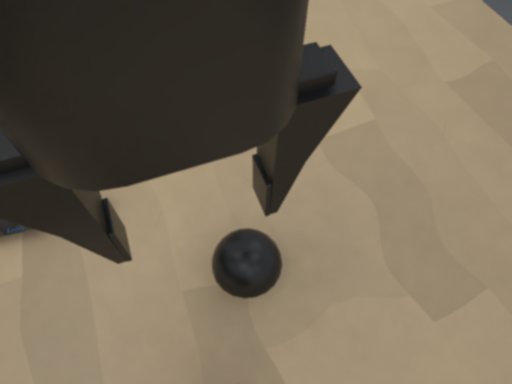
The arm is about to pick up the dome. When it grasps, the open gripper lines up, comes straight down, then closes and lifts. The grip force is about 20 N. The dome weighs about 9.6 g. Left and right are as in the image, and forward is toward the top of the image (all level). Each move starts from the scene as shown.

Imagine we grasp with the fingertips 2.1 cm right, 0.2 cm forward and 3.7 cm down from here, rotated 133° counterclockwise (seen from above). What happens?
It slips out of the fingers as they lift.

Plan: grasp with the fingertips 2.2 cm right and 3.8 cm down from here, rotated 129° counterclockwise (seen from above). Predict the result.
It slips out of the fingers as they lift.
